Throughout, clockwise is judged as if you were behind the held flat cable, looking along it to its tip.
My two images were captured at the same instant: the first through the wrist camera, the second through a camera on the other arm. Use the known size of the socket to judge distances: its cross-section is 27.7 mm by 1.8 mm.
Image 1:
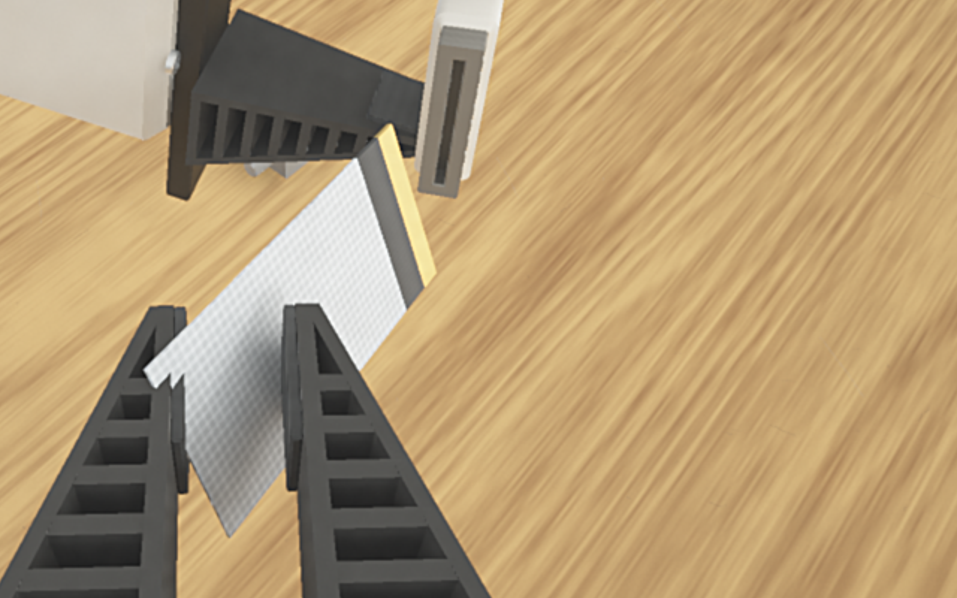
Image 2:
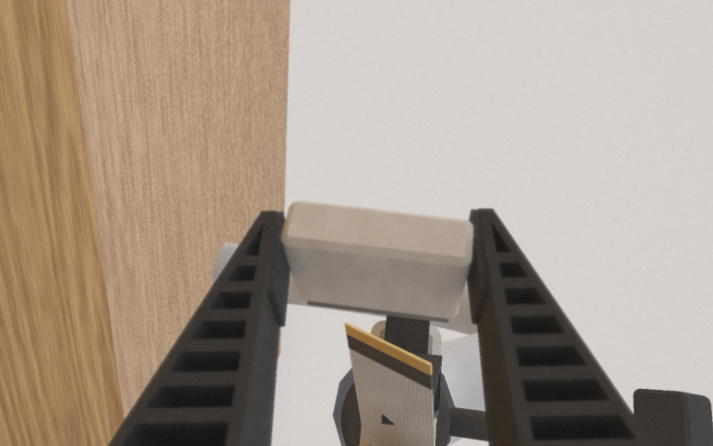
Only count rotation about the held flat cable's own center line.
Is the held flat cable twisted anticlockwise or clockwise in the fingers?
Anticlockwise
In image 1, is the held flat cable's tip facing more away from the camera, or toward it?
Away
